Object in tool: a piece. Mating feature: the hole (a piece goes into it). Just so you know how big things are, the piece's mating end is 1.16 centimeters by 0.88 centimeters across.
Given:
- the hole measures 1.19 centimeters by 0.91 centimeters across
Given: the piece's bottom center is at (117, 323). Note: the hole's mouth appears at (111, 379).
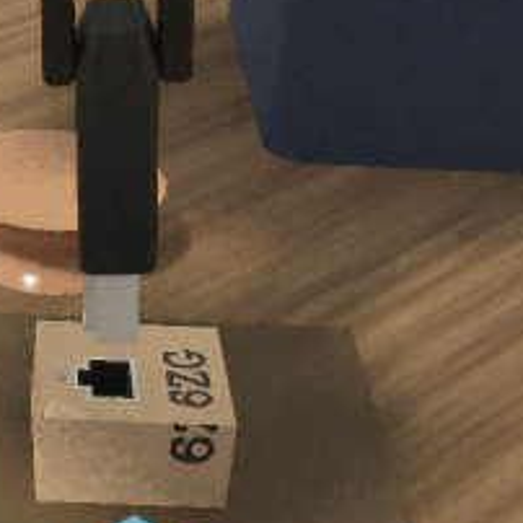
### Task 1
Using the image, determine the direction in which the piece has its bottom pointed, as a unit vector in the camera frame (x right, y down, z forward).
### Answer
[0.05, 0.74, 0.67]
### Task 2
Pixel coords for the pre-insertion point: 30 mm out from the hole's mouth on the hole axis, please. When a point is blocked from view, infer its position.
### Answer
(128, 219)
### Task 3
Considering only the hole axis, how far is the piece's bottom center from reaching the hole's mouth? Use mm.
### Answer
11 mm
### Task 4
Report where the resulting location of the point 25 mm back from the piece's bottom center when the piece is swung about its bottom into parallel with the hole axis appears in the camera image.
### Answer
(131, 185)
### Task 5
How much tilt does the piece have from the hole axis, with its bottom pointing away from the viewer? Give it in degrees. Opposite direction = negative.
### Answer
+9
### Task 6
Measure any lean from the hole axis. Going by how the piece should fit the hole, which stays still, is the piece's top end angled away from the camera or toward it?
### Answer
The top end is angled 9 degrees toward the camera.
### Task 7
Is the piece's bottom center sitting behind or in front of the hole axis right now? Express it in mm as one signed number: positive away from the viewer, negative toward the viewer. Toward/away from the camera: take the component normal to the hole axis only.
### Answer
-1
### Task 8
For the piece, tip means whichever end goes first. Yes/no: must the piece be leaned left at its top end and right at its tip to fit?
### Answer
no
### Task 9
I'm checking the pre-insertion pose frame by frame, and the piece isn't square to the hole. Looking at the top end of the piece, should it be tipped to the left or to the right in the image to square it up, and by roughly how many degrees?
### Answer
To the right, about 5°
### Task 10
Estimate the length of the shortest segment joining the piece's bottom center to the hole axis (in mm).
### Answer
1
